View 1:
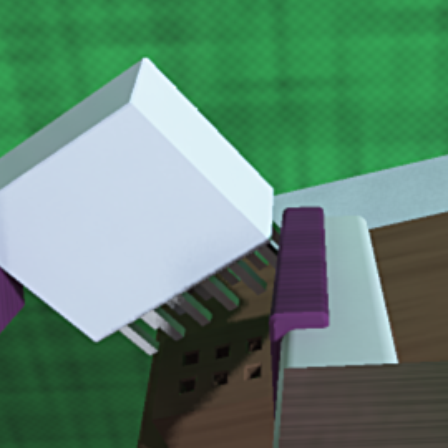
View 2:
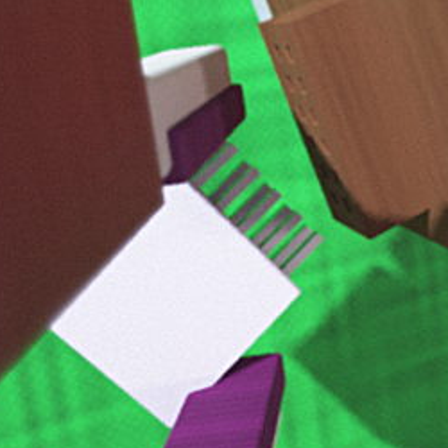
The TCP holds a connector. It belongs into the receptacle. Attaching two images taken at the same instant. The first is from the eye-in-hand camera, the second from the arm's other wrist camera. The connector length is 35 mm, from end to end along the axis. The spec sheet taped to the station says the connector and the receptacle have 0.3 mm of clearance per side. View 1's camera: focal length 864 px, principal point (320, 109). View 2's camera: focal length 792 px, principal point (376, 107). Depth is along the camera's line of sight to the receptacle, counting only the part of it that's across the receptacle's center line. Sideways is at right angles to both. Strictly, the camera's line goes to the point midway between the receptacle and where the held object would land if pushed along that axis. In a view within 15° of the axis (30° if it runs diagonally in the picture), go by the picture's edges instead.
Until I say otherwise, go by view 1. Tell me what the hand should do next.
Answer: Swing the connector's rear end 18 deg right and 9 deg to the near side, pivoting on its leading end. Shift the connector 2.8 mm right and 5.1 mm to the near side. Then slide it straight in.
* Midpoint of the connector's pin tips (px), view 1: (222, 299)
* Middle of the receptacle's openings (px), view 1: (269, 354)
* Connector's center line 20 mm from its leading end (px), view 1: (128, 215)
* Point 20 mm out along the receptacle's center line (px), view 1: (225, 259)
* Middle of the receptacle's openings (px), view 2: (312, 130)
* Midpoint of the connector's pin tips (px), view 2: (262, 177)
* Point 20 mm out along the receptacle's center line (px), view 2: (193, 186)
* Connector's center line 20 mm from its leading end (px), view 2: (167, 271)
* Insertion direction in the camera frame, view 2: [0.84, -0.40, 0.36]
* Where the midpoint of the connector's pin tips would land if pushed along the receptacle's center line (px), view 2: (314, 152)
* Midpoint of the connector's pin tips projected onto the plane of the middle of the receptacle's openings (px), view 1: (242, 341)
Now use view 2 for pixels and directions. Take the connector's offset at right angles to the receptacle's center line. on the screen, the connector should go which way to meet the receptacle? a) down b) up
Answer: b
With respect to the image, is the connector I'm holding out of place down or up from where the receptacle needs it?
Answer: down
